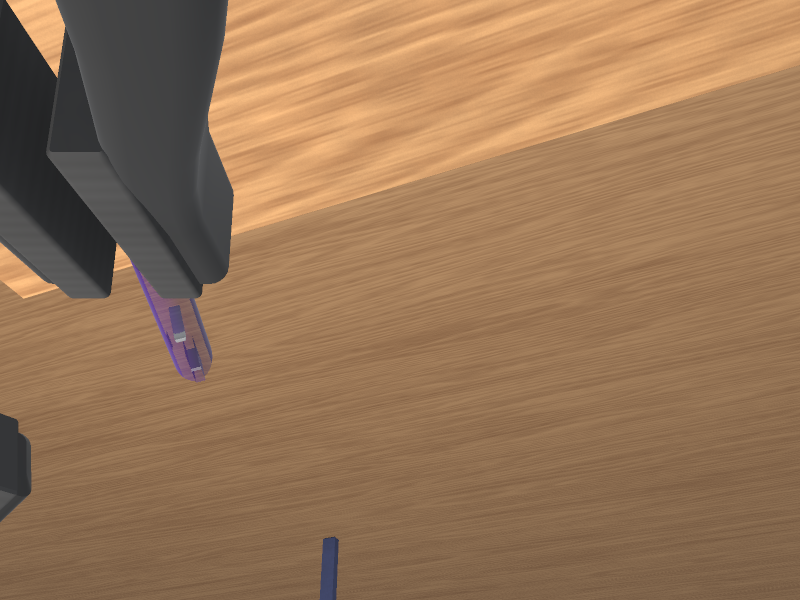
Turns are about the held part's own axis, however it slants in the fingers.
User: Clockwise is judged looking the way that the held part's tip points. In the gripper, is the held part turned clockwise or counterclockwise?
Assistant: counterclockwise
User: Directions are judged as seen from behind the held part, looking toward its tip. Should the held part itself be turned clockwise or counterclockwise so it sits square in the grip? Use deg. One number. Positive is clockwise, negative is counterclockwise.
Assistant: 18
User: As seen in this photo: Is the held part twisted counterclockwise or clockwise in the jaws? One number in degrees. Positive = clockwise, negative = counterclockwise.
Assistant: -18
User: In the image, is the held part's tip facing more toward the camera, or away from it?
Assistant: away
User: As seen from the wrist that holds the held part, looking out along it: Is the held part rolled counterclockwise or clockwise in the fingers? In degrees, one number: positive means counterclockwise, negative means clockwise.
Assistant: 18
